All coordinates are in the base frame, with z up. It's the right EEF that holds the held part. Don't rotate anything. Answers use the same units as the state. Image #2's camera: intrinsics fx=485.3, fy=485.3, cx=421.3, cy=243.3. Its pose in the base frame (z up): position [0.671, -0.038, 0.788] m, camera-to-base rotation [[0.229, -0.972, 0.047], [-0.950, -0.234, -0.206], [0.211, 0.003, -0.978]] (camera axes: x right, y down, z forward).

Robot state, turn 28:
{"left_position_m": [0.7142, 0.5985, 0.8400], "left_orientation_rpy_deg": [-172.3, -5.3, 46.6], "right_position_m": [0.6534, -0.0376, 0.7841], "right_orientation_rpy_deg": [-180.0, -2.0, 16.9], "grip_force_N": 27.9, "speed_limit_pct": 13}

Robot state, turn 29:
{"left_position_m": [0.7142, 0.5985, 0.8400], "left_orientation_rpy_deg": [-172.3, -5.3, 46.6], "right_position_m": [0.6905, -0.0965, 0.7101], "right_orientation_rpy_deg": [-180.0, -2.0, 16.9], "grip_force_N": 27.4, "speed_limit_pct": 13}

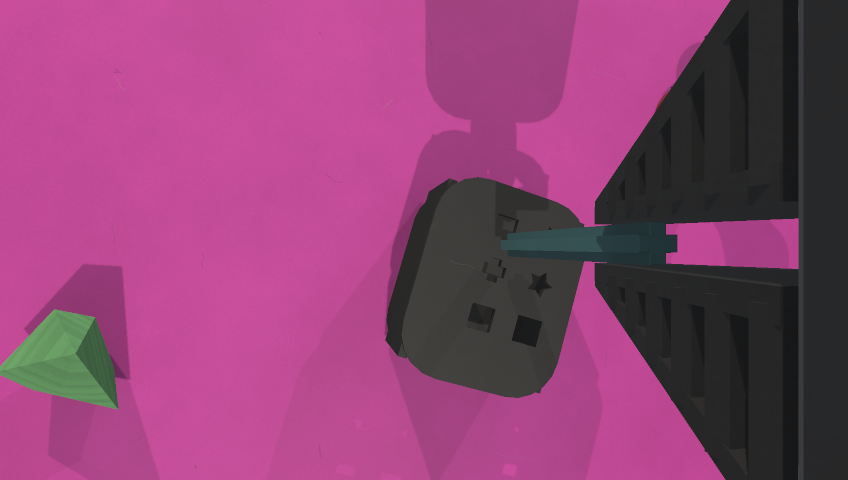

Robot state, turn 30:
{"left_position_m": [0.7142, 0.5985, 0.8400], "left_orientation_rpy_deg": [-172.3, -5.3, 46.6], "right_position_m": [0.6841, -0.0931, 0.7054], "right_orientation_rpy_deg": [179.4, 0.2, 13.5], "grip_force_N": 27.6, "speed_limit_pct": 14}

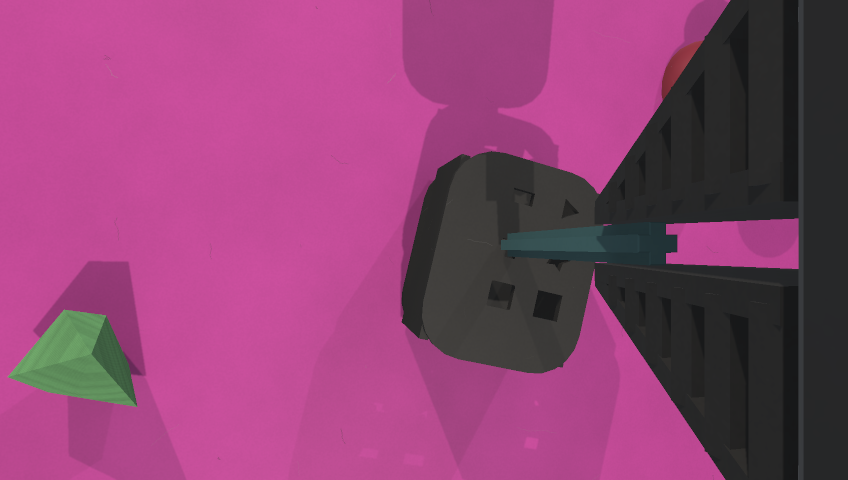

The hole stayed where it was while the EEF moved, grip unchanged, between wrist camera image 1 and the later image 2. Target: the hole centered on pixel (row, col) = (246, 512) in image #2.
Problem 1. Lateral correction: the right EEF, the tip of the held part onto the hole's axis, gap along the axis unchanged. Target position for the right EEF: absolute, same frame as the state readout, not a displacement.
[0.6840, -0.0942, 0.7054]
